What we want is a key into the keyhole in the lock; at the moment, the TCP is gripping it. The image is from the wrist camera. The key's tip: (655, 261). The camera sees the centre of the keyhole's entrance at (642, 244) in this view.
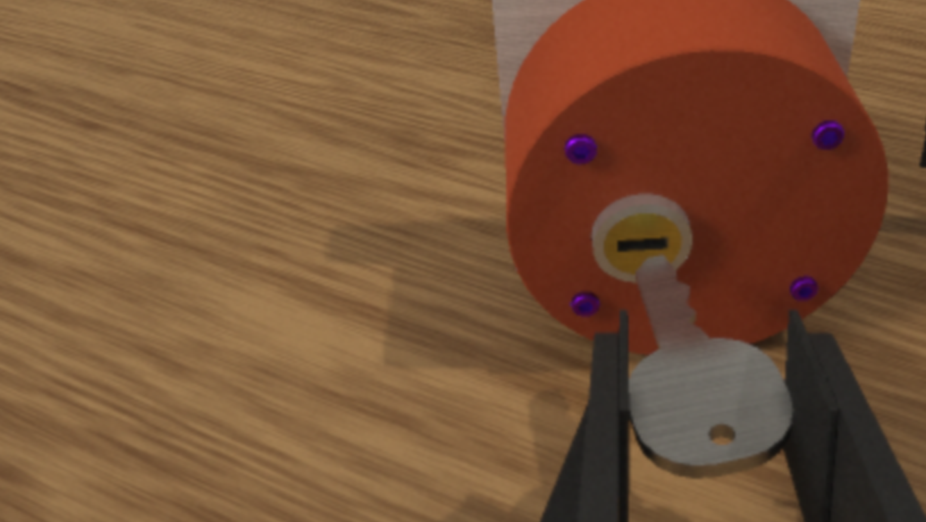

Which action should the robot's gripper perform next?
Tilt the key's rear end 6 degrees left, pivoting on its tip. Turn it 4 degrees clockwise, as seen from its rear end. Shift the key 1.8 mm left. Then slide it straight in.
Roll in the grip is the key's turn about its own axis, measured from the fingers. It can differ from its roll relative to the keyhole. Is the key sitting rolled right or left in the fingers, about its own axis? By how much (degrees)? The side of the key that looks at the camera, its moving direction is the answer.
4 degrees left
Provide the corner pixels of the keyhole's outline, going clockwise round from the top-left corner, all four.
(617, 240), (668, 237), (667, 248), (617, 252)
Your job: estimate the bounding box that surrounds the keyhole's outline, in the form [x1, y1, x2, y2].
[617, 237, 668, 252]
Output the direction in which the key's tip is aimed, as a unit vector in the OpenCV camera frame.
[-0.21, -0.61, 0.76]
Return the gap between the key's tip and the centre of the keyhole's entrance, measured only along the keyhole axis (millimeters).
5.8
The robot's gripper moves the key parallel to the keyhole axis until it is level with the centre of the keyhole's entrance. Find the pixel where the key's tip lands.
(651, 241)
